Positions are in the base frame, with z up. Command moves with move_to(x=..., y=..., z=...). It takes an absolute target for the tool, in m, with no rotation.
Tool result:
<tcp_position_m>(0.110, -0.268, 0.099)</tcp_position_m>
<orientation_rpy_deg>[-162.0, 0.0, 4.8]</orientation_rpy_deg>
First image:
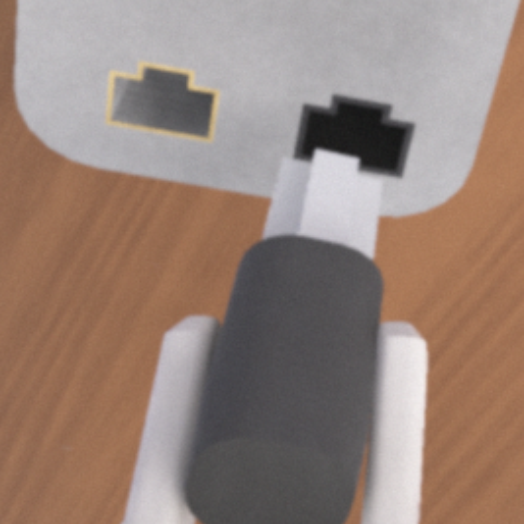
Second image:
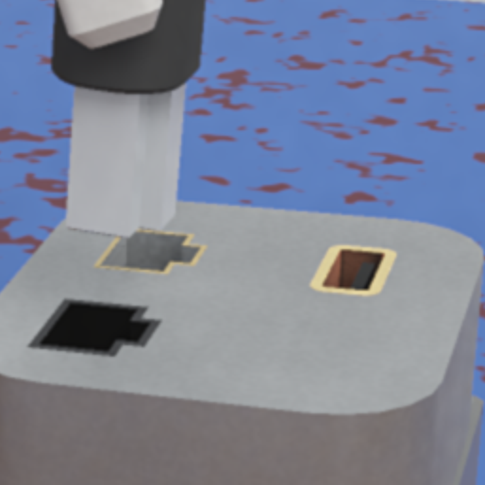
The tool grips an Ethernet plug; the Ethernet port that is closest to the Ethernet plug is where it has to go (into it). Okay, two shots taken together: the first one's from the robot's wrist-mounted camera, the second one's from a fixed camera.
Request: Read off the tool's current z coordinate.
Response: 0.099 m
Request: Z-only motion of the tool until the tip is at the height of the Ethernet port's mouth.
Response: move_to(x=0.110, y=-0.268, z=0.088)
